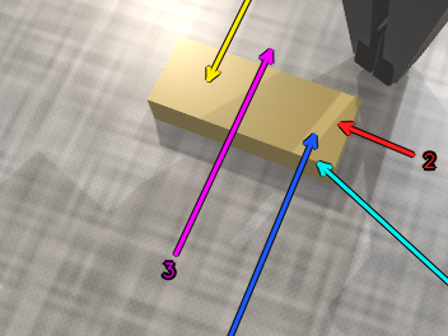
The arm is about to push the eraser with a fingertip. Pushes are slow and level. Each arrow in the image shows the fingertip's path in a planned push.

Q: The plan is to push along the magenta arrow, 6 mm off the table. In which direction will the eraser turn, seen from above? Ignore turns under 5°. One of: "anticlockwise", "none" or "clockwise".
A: clockwise

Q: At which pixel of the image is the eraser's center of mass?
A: (255, 109)
